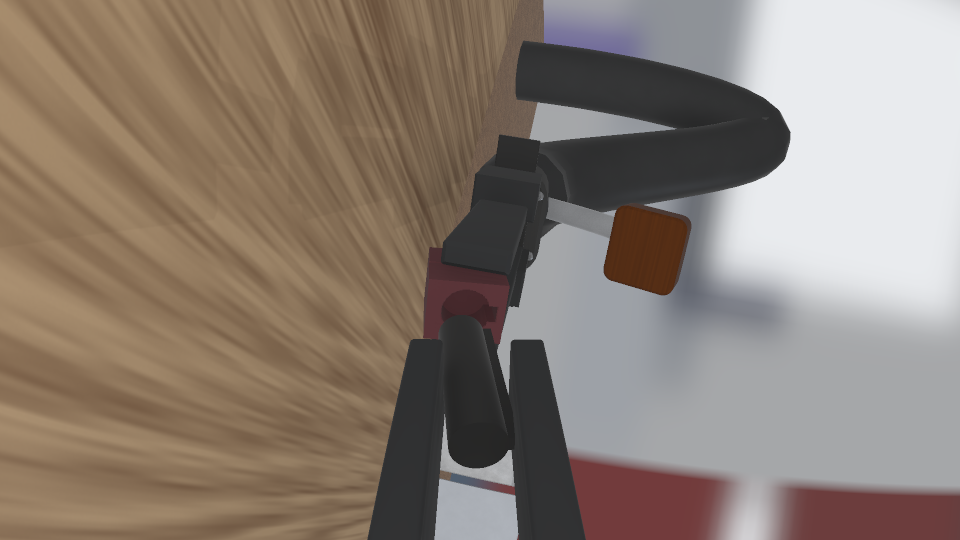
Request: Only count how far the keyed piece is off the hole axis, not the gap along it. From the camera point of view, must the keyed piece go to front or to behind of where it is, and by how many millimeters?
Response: To front, 2.0 mm

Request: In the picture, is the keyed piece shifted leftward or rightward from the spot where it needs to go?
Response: It's shifted leftward.

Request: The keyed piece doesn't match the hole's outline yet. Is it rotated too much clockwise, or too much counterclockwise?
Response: It's rotated too much counterclockwise.

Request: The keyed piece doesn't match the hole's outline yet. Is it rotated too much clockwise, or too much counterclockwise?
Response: It's rotated too much counterclockwise.
